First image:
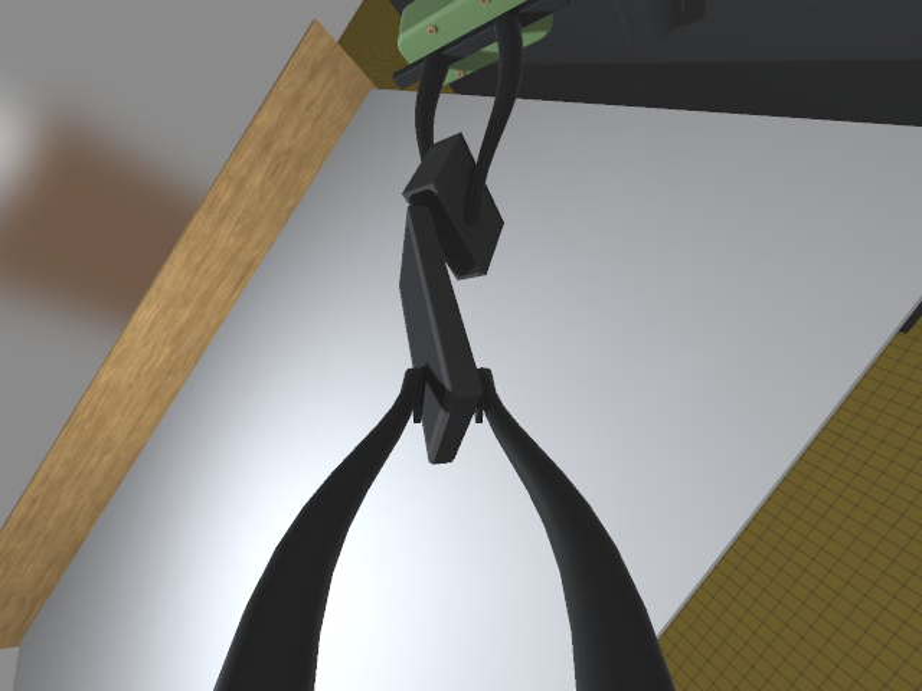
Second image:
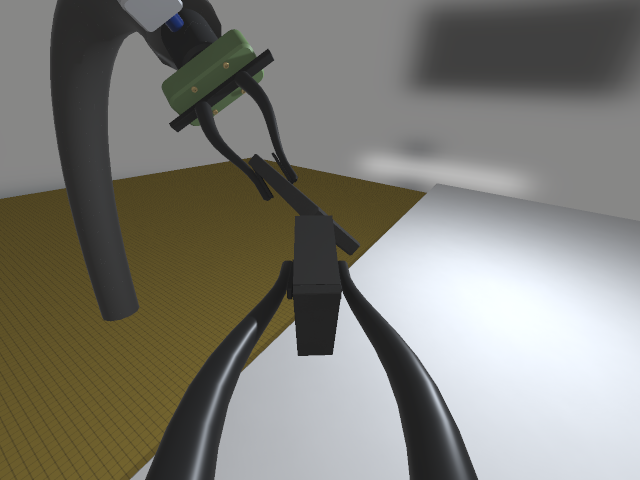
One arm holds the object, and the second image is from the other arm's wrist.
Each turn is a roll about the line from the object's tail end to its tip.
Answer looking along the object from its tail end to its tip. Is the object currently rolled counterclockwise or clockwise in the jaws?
clockwise

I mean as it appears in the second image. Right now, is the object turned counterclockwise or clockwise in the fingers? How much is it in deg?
counterclockwise, 11°

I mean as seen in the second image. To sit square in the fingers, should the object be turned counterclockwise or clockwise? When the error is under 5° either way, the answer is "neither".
clockwise

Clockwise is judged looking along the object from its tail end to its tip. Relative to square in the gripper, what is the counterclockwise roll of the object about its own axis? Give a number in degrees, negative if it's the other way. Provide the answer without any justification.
-11
